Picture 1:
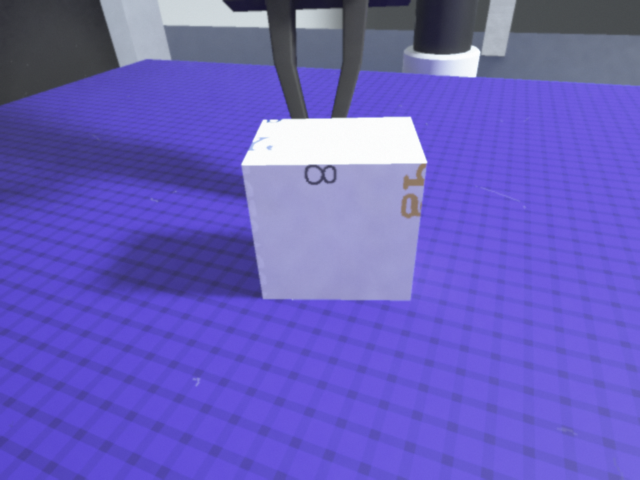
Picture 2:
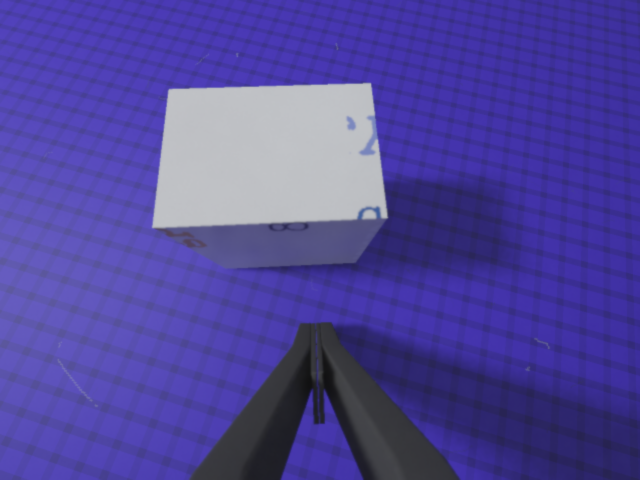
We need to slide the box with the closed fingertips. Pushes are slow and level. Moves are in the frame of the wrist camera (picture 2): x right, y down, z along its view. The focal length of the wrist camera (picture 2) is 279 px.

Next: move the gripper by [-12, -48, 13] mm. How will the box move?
It slides along with almost no turn.

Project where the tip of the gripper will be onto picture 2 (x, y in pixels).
[291, 233]

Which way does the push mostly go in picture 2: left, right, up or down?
up

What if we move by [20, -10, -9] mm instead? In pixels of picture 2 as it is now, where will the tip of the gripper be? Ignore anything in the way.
[365, 325]
